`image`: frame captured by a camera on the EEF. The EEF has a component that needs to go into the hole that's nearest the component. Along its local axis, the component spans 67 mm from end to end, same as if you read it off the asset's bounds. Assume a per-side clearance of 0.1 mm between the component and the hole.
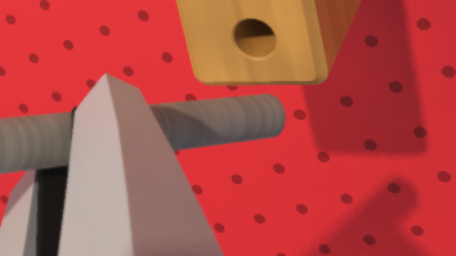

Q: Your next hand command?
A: Tilt the component's rear end 33° right and 7° away from the camera, pivoting on its leading end. Move the component 8.1 mm left and 5.0 mm toward the camera. Then push it straight in.
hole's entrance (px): (254, 39)
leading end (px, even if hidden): (270, 115)
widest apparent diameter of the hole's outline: 44 px
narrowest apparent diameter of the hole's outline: 36 px
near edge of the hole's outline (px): (262, 23)
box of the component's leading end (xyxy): [256, 96, 285, 134]
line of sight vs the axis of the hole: 32°
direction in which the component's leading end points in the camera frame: [0.78, 0.03, 0.62]

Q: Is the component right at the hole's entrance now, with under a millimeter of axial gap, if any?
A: no
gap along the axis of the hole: 9.3 mm
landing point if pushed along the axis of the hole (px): (285, 86)
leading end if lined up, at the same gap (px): (237, 66)
